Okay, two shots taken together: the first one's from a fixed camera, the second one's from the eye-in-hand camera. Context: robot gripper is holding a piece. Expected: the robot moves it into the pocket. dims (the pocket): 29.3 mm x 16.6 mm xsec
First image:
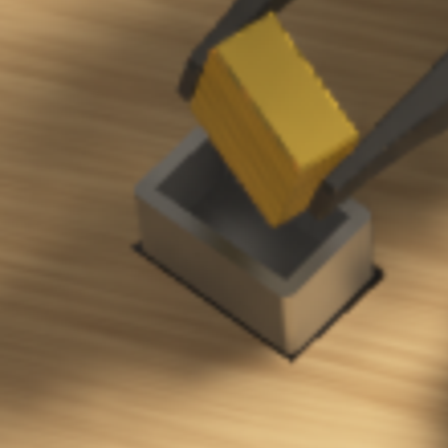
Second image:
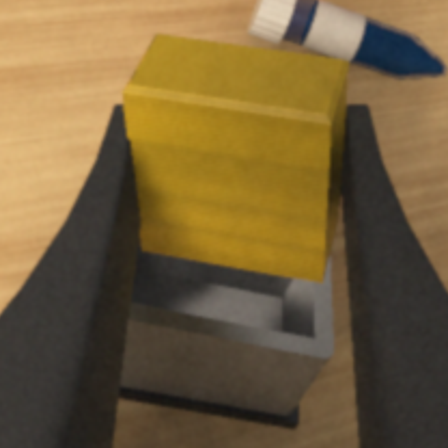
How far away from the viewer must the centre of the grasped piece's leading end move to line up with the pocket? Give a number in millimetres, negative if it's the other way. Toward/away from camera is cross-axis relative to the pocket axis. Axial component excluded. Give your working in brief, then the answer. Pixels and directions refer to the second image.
The second image: leading end at [242, 237], pocket at [220, 270]
The first image: leading end at [259, 152], pocket at [252, 202]
Let g be the gap along the axis, d the offset away from the second image's camera, and s the offset to the right in the second image
s ≈ 0.7 mm
In the second image it looks 5.3 mm out along the axis: 0.62 g + 0.78 d = 5.3
In the first image it looks 8.1 mm out along the axis: 0.57 g - 0.36 d + 0.74 s = 8.1
Solving: g = 11.7 mm, d = -2.5 mm
Answer: +2.5

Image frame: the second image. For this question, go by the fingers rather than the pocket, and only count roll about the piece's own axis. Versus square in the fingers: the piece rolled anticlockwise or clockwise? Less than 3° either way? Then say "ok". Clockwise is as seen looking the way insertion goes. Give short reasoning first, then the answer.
Across its leading end, its midline runs from [161, 223] to [325, 252]
Square in the fingers, that would run from [157, 237] to [327, 237]
So it's rolled about 13° clockwise
Answer: clockwise

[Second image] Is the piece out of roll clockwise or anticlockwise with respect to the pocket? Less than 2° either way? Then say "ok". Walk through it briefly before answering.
Across its leading end, its midline runs from [161, 223] to [325, 252]
Matched to the pocket, that would run from [157, 237] to [327, 237]
So it's rolled about 13° clockwise
Answer: clockwise

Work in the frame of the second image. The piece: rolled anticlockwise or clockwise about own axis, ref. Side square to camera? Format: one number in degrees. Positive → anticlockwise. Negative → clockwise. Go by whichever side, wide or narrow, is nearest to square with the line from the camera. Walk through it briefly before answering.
Across its leading end, its midline runs from [161, 223] to [325, 252]
Square to the camera, that would run from [157, 240] to [326, 234]
So it's rolled about 16° clockwise
Answer: -16

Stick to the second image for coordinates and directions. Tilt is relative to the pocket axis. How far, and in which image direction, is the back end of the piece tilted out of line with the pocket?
19° to the left
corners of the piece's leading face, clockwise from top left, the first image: [194, 111], [246, 80], [325, 192], [273, 224]
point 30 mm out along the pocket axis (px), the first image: [243, 96]
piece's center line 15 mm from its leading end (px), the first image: [273, 120]
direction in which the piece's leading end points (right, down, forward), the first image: [-0.16, 0.28, 0.95]
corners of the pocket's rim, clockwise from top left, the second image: [129, 205], [312, 246], [315, 338], [114, 299]
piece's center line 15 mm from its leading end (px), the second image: [240, 155]
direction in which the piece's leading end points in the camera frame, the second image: [0.00, 0.78, 0.63]
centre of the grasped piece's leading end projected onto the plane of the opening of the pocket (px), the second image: [218, 285]
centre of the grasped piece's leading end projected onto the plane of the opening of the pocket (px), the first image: [263, 192]
